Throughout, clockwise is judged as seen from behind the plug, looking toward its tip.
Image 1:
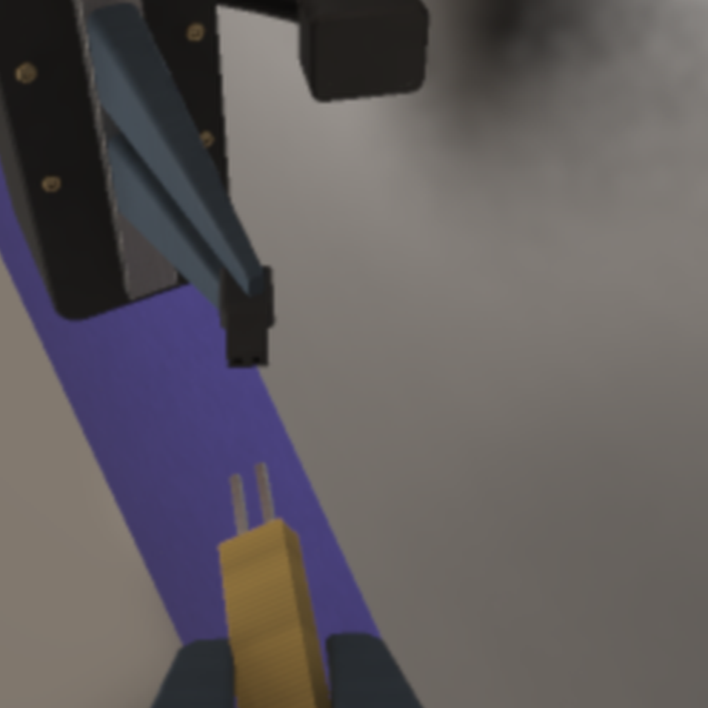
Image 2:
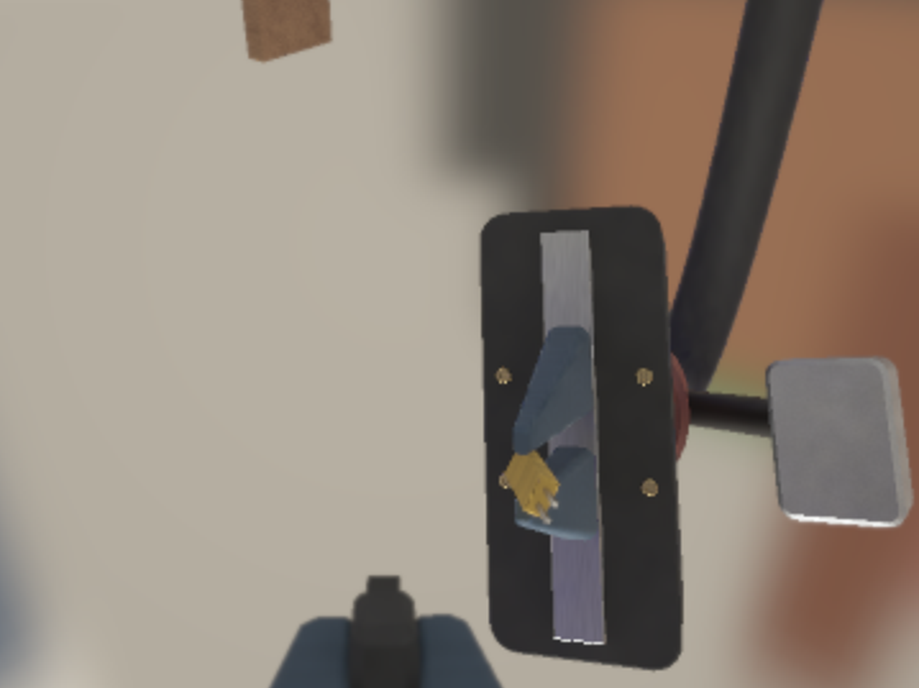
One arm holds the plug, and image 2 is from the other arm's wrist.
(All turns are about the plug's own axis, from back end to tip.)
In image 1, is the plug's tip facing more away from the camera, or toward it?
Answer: Away
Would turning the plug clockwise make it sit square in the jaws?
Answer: Yes
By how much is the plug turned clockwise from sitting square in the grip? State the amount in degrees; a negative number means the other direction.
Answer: -26
